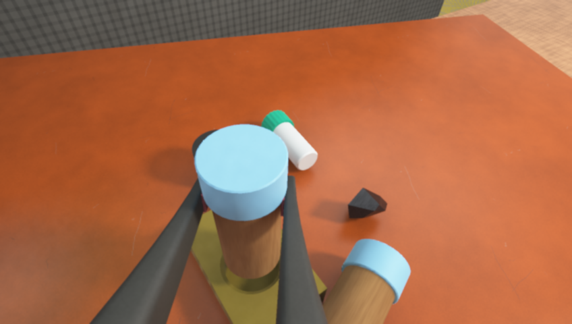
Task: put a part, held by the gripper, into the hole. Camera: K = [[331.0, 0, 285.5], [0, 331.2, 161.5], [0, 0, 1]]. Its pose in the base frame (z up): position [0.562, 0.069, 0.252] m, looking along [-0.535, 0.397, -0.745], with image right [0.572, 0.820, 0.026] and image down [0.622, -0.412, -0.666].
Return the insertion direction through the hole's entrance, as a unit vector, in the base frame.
[0.00, 0.00, -1.00]
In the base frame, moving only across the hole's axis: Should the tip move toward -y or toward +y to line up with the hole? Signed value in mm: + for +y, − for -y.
0
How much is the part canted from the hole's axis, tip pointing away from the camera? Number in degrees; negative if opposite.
0
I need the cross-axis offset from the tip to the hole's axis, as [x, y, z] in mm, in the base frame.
[-0.4, -0.5, 0.0]
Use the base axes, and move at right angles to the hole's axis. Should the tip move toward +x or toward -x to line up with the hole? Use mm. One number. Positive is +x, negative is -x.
0
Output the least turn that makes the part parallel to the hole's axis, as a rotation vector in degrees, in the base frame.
[0, 0, 0]
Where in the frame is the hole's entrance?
(252, 262)
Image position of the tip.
(252, 251)
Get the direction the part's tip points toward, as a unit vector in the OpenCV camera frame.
[-0.03, 0.67, 0.75]
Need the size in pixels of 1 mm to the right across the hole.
1.9
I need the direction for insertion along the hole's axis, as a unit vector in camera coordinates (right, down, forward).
[-0.03, 0.67, 0.75]
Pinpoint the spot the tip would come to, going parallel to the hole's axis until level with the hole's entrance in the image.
(253, 262)
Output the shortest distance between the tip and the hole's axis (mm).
1 mm
